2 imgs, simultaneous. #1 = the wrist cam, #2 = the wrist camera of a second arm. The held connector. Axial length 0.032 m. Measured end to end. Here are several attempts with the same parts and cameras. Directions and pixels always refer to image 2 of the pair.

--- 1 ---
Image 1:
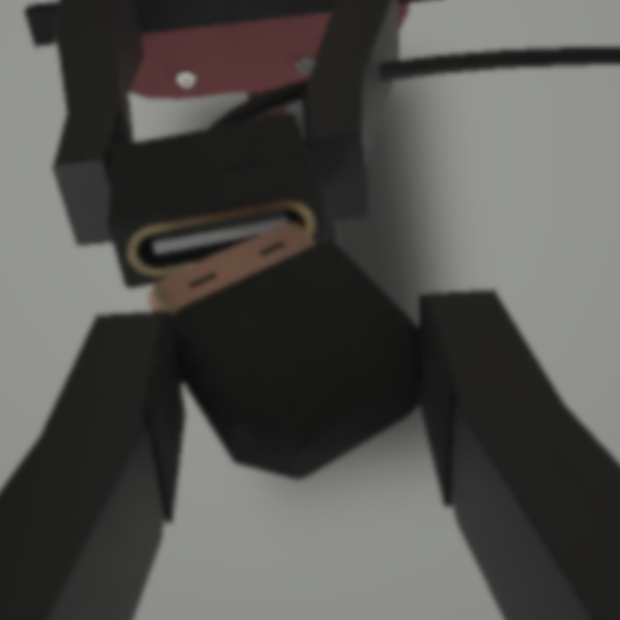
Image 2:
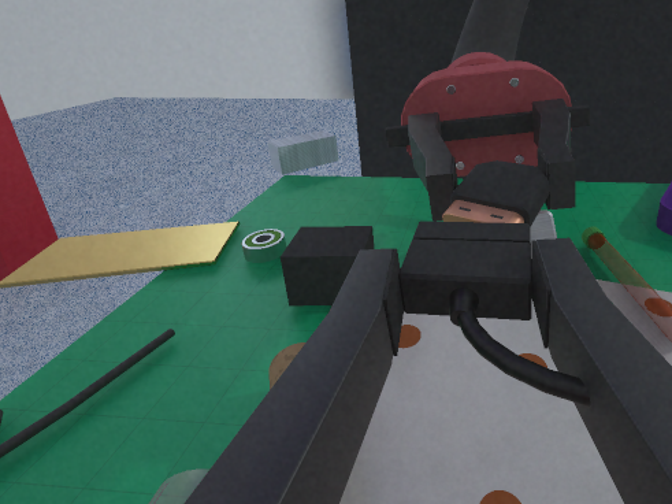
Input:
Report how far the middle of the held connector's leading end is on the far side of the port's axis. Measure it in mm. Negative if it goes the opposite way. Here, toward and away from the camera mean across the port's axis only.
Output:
-0.1
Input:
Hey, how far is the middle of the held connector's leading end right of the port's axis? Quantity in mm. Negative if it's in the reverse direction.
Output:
+0.1
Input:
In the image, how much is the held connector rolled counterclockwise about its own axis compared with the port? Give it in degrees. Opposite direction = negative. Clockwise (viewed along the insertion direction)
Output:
-3.2
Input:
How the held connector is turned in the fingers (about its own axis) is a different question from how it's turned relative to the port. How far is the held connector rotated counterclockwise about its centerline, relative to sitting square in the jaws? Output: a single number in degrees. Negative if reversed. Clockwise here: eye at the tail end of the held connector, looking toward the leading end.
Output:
-3.5

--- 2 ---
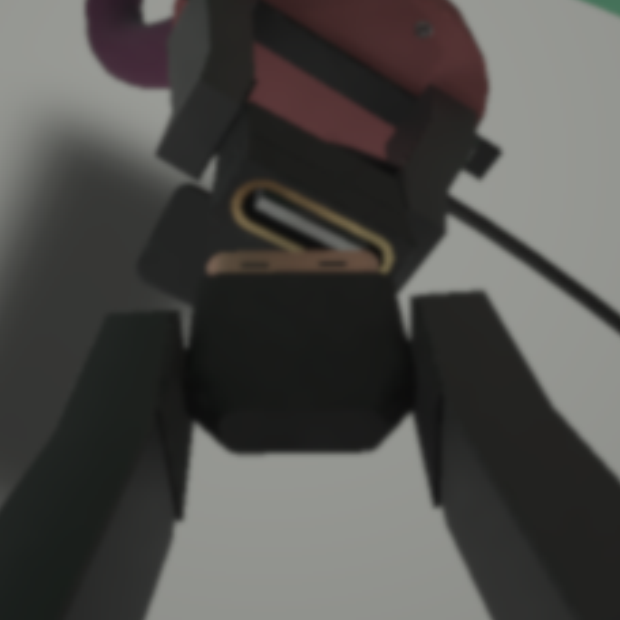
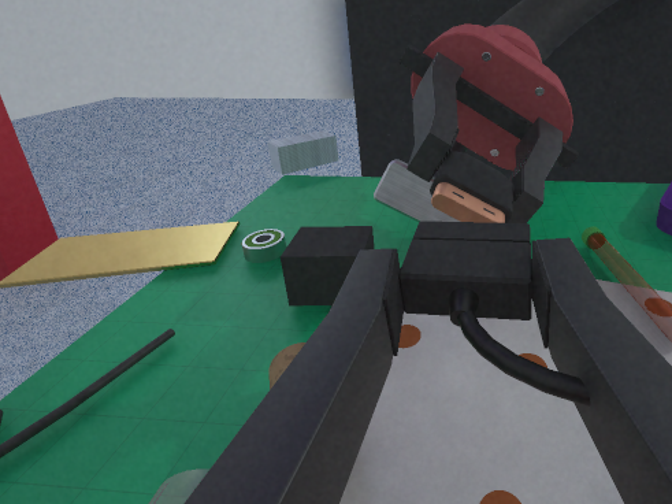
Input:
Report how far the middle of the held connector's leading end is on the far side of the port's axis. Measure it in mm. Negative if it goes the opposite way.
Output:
-1.5
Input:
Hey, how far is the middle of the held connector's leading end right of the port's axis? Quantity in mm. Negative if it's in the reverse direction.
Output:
-3.2
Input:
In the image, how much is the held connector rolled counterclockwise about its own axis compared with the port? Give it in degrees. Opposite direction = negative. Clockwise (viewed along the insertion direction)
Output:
+31.4
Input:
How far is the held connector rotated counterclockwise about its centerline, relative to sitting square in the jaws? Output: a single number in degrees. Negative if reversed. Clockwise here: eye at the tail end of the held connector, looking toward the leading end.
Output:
-3.5

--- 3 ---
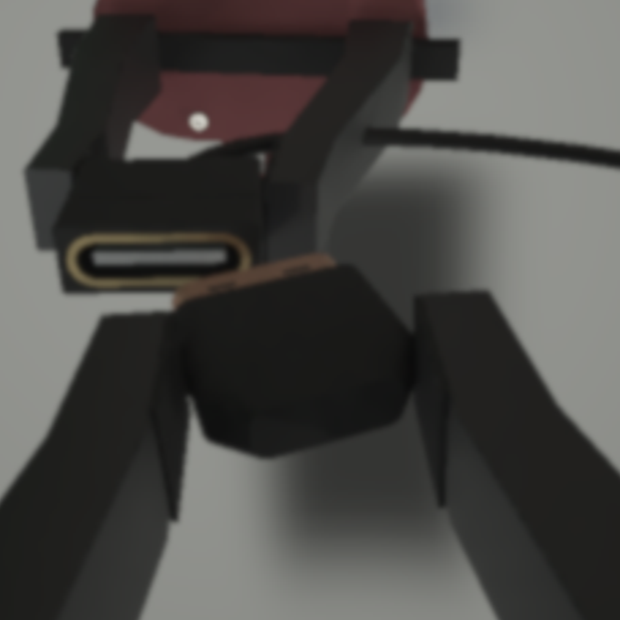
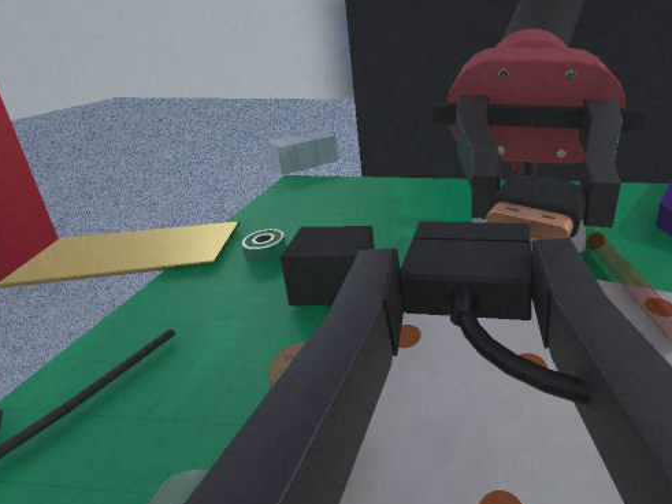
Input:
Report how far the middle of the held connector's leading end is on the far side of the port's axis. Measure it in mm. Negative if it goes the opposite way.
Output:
-2.1
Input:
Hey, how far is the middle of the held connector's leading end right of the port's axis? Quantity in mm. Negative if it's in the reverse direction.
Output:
+14.8
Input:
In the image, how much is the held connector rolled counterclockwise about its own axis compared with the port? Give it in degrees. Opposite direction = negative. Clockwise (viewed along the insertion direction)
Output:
+3.3
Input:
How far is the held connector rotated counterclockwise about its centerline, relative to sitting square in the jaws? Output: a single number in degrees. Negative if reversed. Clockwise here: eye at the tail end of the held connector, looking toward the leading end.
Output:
+0.6
